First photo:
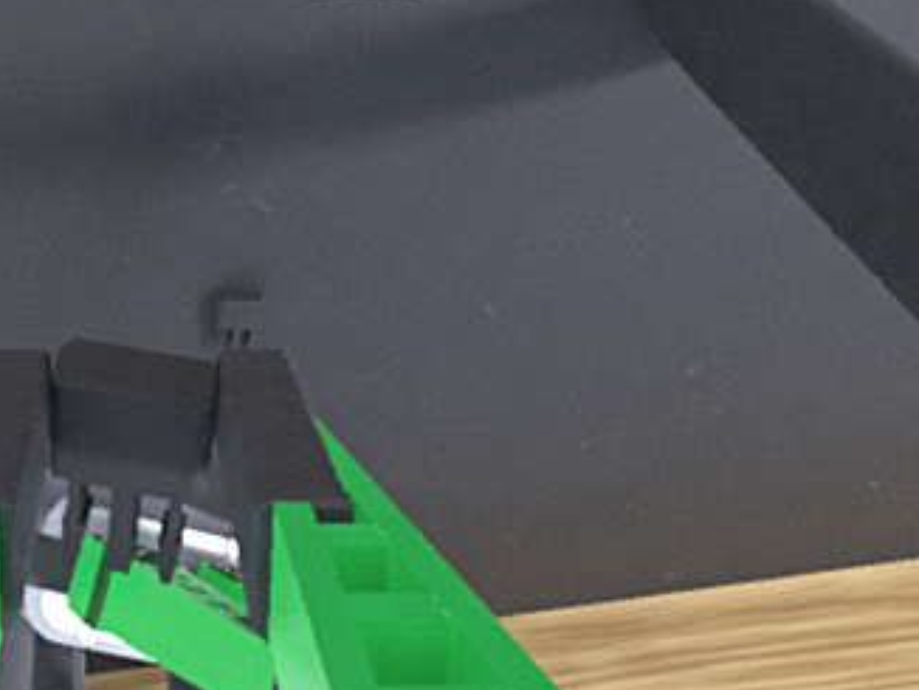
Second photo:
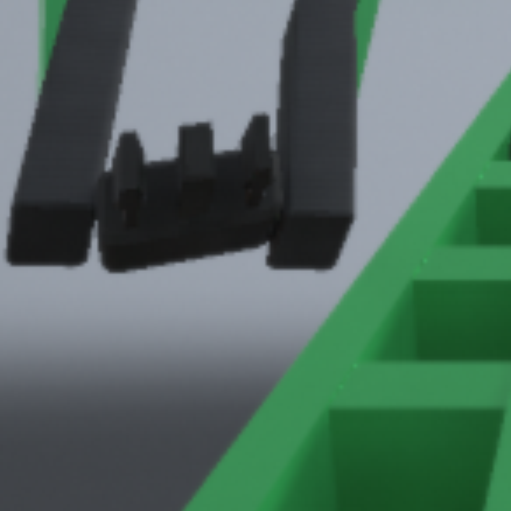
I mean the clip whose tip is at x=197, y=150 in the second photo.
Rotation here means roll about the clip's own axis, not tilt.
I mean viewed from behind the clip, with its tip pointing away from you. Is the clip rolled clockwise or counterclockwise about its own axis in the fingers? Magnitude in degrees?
11° clockwise
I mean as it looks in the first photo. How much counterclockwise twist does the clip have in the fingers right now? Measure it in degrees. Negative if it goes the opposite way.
-11
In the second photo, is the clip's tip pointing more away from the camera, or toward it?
toward
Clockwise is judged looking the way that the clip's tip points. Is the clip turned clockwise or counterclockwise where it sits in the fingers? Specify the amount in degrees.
11° clockwise
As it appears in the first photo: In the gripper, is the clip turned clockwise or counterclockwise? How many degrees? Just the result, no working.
11° clockwise
